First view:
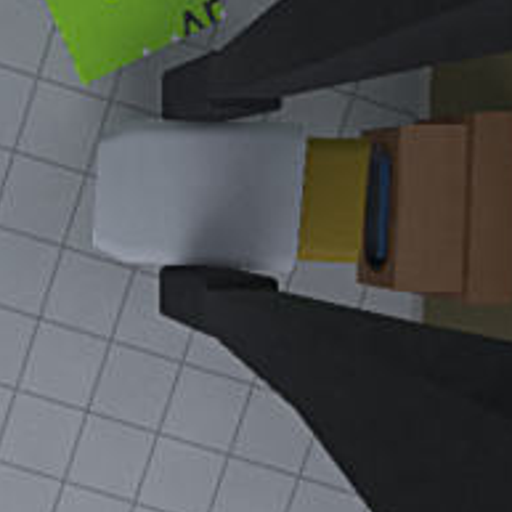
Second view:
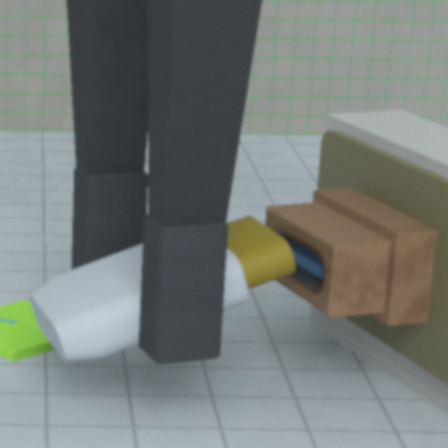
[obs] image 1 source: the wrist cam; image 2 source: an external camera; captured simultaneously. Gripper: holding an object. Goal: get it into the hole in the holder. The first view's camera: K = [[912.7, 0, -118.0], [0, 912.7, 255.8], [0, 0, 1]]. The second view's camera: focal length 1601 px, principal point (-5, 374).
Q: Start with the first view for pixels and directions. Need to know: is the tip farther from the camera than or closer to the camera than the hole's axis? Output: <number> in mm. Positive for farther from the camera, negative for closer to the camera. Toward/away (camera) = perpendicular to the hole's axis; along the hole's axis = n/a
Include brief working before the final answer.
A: The first view: tip at (361, 201), hole at (377, 208)
The second view: tip at (271, 242), hole at (295, 259)
Let g be the gap along the axis, d the offset away from the first view's camera, and s the offset downward in the first view
s ≈ -1.3 mm
In the first view it looks 2.5 mm out along the axis: 0.88 g + 0.48 d = 2.5
In the second view it looks -3.6 mm across the axis (down is positive): 0.96 d + 0.29 s = -3.6
Solving: g = 4.7 mm, d = -3.4 mm
So: -3.4
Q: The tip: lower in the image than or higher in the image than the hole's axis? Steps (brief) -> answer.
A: Tip at (361, 201), hole at (377, 208)
Gap along the axis ≈ 4.7 mm
Pushed straight in, it lands at (387, 201)
Its miss has a component of 7.0 px up in the image
Scale that way ≈ 5.55 px/mm
Offset = 7.0 / 5.55 = 1.3 mm
So: higher
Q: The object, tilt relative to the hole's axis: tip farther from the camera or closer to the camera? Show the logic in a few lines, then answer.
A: If it were straight, the object would be seen about 62° from end-on
It's seen about 80° from end-on
Its back end leans 80 - 62 = 18° farther from the camera, so its tip points closer to the camera
So: closer
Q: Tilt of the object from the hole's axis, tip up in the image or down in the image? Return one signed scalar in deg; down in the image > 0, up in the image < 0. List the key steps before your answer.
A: Tip at (361, 201)
30 mm back along its center line: (185, 193)
If it were straight, that would be at (193, 203)
The difference has a component of 10.2 px up in the image
At about 5.46 px/mm, that's 10.2 / 5.46 = 1.9 mm
Its back end leans asin(1.9 / 30) = 4° that way, so its tip points down in the image
So: 4
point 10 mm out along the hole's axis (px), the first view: (322, 208)
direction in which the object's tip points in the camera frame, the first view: [0.95, 0.07, -0.30]
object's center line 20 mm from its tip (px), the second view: (175, 279)
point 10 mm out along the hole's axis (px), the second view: (248, 263)
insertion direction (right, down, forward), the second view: [0.96, -0.09, 0.27]
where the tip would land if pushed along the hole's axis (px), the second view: (294, 241)
